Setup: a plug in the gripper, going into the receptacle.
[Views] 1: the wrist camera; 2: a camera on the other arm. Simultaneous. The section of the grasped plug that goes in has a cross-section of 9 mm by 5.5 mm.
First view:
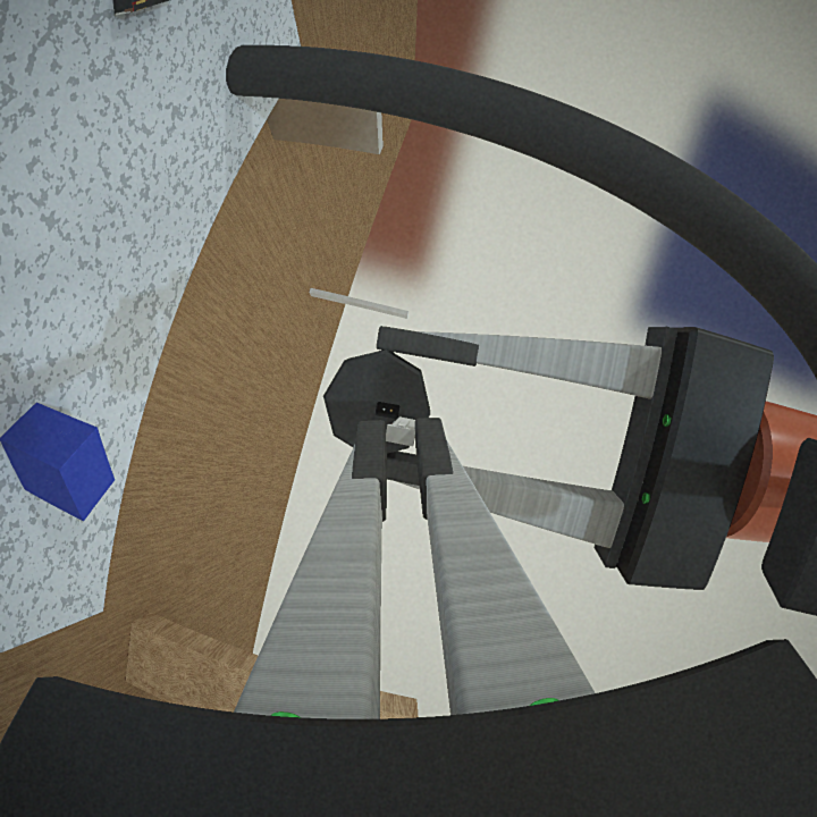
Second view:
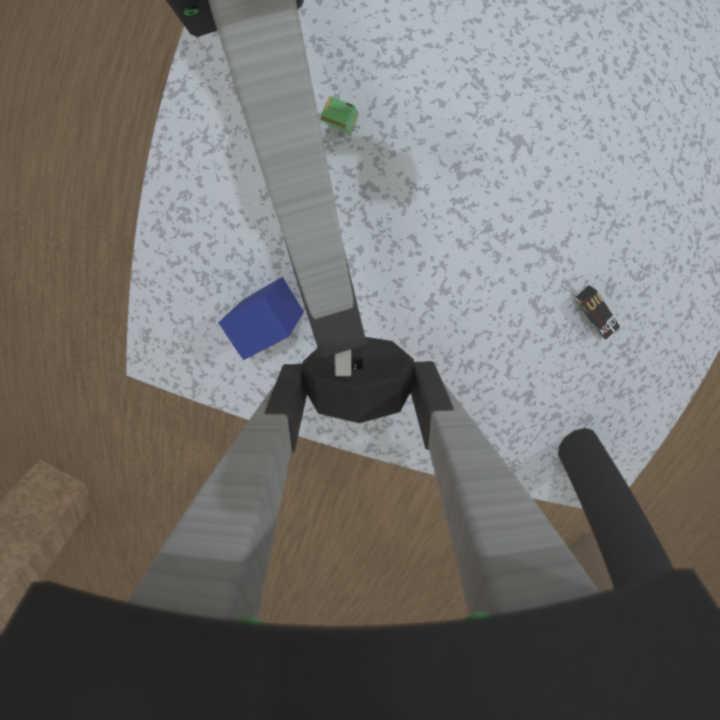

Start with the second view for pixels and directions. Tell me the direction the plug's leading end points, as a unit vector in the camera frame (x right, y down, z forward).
[0.02, 0.94, 0.35]
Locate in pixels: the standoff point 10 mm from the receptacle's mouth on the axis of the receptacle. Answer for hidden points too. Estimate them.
(354,340)
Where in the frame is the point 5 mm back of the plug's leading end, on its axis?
(343,358)
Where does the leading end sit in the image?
(343,371)
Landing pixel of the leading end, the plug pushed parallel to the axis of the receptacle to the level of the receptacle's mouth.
(343,376)
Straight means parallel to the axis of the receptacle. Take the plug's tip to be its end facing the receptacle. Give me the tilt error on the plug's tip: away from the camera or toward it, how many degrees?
Toward the camera, 8°
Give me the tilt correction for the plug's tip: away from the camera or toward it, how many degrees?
Away from the camera, 8°
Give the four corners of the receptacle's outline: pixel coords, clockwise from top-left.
(347,357), (362,357), (363,369), (347,369)
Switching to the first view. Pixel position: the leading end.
(408,425)
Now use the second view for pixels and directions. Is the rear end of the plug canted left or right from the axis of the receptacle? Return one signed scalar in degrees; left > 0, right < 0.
0
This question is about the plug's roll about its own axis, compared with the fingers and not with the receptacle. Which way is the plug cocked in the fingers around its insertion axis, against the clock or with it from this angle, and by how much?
With the clock, 12°
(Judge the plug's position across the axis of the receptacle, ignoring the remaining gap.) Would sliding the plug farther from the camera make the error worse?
No
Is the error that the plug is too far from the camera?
No
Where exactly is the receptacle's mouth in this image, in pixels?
(355,363)
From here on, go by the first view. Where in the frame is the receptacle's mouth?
(387,410)
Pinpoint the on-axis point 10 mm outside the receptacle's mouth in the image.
(385,415)
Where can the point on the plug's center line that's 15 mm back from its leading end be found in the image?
(402,432)
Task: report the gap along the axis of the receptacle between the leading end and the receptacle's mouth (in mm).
1.9
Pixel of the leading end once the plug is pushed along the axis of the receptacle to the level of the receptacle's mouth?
(409,424)
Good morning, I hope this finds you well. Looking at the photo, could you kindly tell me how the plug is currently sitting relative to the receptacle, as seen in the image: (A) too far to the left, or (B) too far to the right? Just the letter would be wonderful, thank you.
B
